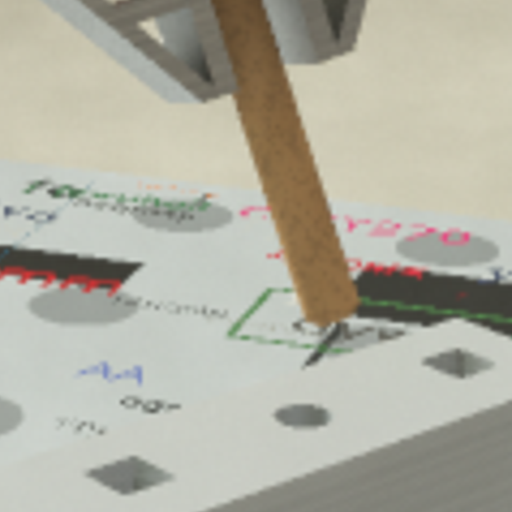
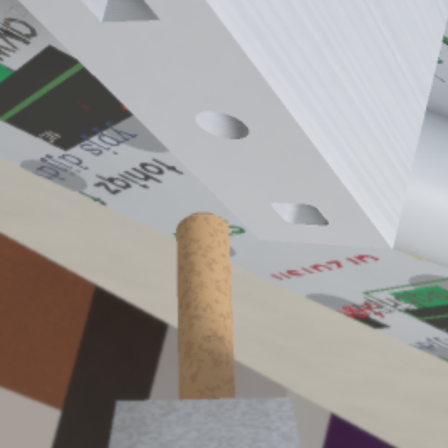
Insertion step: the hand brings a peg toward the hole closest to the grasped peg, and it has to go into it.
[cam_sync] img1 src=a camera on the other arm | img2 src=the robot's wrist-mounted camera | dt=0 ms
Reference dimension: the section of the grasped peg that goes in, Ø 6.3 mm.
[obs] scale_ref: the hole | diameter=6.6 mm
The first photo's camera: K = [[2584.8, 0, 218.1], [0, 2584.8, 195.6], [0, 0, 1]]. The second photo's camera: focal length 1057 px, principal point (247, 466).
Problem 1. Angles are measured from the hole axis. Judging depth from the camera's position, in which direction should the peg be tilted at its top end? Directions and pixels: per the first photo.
Toward the camera's position
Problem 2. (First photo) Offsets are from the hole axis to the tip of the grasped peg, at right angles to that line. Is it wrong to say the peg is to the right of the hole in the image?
No
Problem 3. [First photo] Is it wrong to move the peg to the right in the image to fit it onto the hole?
Yes
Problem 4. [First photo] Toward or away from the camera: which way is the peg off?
Away from the camera
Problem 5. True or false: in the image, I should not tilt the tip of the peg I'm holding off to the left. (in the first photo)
False
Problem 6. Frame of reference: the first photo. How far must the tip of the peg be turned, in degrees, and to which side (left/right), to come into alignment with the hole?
19 degrees, left
